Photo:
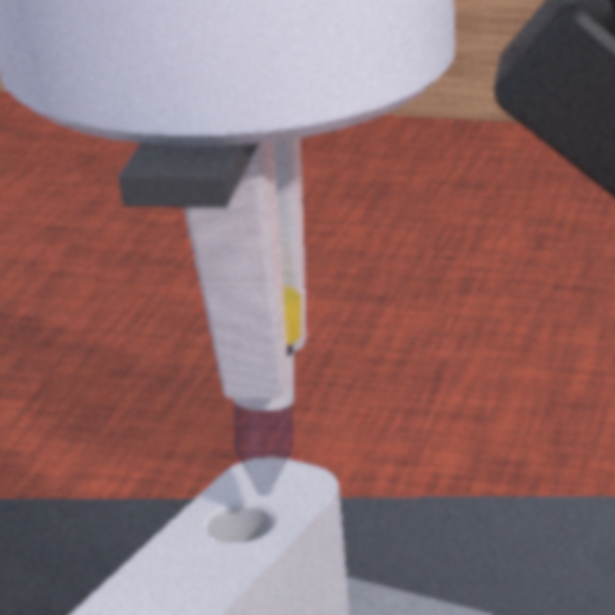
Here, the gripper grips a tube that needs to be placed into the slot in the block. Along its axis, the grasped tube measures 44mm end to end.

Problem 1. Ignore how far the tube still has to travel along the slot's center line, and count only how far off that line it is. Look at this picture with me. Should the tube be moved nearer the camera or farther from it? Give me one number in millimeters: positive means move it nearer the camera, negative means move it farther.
-1.9 mm

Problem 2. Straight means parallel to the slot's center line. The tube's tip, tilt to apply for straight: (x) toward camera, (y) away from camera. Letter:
y

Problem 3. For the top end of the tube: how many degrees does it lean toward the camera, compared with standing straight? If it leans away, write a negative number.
-7°

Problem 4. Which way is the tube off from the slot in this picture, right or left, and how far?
Right, 5.7 mm

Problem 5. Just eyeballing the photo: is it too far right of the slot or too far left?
It's too far right.

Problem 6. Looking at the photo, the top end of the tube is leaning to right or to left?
right

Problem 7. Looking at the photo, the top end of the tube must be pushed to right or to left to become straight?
left

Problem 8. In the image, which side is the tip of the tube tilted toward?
Left
